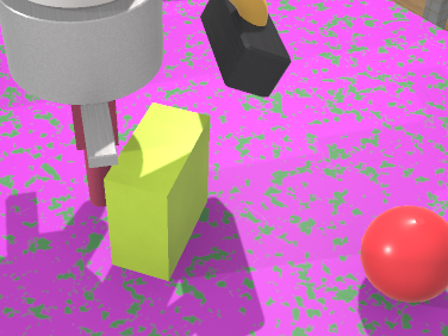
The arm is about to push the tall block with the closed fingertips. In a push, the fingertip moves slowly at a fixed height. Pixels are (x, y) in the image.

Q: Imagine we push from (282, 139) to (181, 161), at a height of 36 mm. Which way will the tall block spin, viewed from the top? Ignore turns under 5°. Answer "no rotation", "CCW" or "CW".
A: CCW
